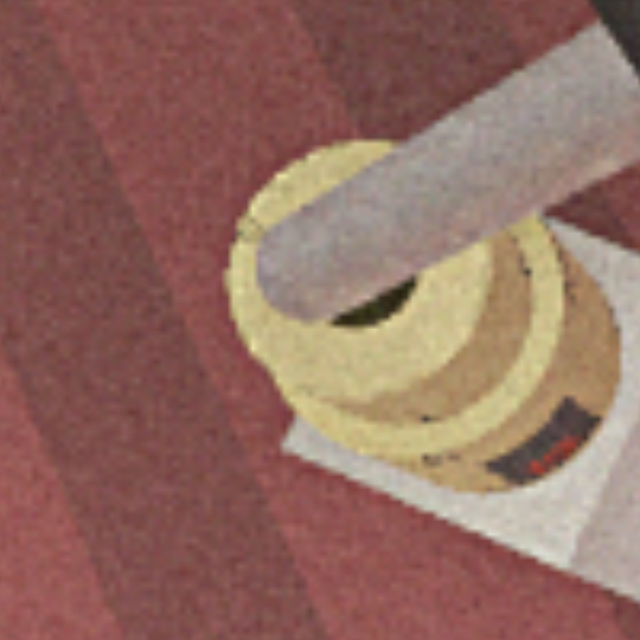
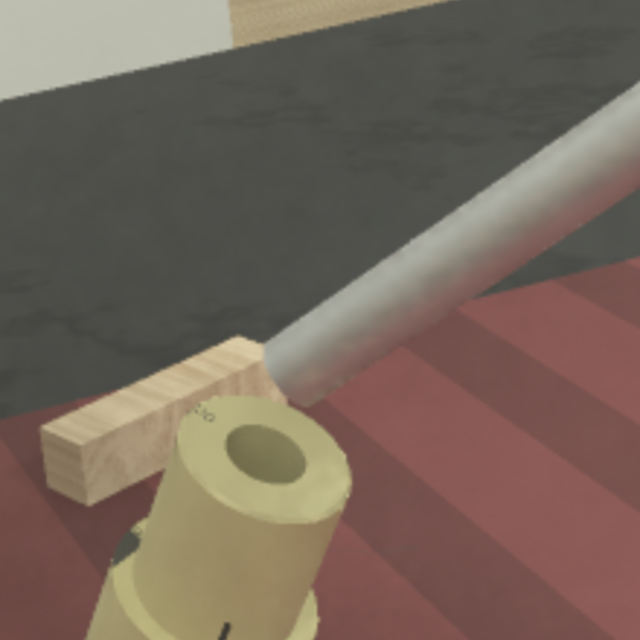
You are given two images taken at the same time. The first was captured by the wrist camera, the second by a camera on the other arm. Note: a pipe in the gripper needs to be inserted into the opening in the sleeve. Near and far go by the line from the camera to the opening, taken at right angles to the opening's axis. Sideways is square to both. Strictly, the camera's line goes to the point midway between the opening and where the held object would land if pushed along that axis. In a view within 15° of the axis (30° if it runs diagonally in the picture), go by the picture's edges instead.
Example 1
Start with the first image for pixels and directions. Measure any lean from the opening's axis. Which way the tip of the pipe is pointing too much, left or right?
It points too much to the left.
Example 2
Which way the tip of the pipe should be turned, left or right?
It should be turned to the right.
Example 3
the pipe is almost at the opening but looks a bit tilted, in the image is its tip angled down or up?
its tip is angled down.
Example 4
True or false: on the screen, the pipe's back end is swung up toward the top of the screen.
True
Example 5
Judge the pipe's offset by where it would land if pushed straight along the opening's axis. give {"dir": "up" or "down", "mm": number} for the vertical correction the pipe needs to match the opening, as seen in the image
{"dir": "up", "mm": 2}
